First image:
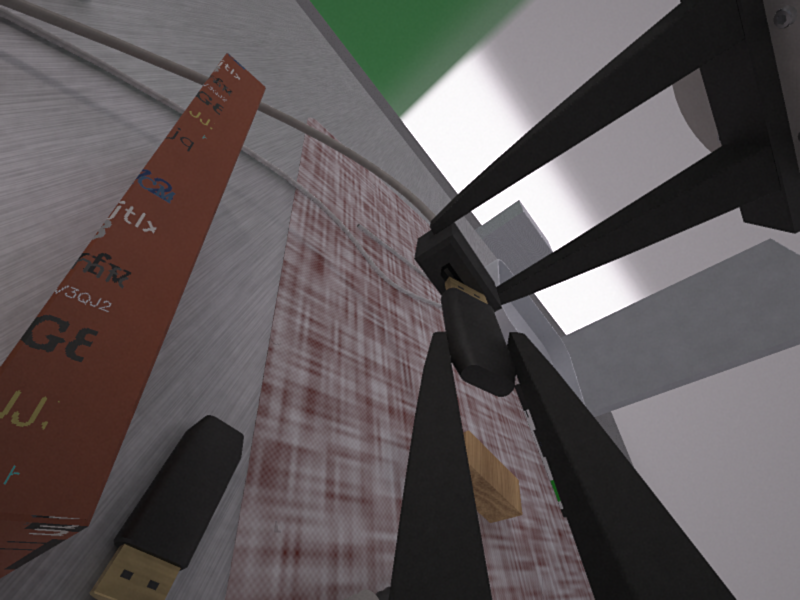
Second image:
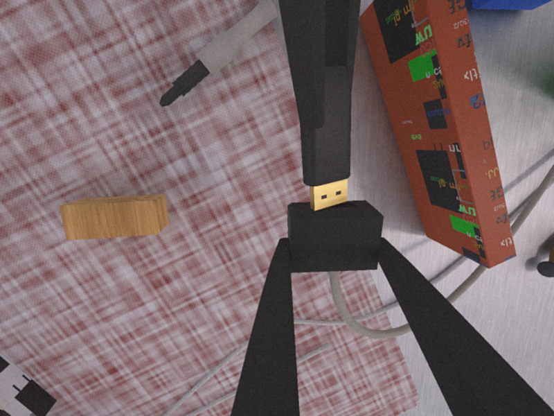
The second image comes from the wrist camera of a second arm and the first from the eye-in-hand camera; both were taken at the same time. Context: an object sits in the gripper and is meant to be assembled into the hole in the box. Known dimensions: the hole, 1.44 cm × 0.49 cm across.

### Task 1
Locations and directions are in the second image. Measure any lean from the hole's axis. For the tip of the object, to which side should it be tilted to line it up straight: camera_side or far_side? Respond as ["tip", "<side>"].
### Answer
["tip", "camera_side"]

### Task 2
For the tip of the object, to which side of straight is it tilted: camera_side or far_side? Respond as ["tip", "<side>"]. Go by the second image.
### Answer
["tip", "far_side"]

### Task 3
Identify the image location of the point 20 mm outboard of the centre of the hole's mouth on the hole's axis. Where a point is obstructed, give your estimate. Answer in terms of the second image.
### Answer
x=340, y=149

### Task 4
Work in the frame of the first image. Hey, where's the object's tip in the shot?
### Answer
x=463, y=291

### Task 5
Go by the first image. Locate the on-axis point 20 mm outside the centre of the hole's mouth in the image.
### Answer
x=456, y=313

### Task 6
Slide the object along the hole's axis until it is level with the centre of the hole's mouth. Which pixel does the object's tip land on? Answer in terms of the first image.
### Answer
x=463, y=290

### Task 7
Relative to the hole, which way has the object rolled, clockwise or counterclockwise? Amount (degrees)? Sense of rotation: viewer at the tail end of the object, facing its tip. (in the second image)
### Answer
Counterclockwise, 24.5 degrees

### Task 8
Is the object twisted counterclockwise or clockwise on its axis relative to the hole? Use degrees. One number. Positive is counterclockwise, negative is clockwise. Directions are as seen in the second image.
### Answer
24.5

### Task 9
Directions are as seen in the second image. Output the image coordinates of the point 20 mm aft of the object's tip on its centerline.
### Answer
x=326, y=148

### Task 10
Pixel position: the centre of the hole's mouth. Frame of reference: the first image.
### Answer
x=454, y=282

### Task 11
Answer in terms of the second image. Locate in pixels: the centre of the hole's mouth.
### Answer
x=337, y=205

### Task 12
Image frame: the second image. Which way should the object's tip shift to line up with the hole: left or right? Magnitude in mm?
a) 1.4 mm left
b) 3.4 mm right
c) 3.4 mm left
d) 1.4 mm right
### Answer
b

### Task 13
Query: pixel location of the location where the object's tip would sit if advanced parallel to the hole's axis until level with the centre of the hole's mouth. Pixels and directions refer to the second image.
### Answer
x=327, y=206

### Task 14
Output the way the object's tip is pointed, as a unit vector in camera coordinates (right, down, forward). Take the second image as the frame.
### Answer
[0.09, 0.92, 0.37]

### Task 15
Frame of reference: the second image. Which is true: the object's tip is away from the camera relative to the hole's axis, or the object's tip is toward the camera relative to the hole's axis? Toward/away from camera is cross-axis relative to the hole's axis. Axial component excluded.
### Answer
Toward

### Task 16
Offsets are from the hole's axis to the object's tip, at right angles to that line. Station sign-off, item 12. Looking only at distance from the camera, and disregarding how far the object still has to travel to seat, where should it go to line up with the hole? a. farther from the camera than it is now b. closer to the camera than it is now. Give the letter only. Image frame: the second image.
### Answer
a

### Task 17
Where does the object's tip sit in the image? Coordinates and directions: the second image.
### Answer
x=327, y=204

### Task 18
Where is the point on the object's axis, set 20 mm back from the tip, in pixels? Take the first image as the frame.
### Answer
x=472, y=324

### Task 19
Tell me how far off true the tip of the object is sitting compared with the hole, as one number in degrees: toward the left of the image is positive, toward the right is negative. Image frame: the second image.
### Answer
-3.3°

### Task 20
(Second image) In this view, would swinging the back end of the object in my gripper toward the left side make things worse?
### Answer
Yes

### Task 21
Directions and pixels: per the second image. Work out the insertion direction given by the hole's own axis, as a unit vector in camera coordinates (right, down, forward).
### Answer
[0.02, 0.94, 0.33]

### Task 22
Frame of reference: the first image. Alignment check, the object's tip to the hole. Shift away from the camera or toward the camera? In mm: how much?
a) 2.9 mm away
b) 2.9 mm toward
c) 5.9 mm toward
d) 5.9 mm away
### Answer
b

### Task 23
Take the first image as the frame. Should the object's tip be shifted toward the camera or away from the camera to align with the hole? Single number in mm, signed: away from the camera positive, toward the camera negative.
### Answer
-2.9
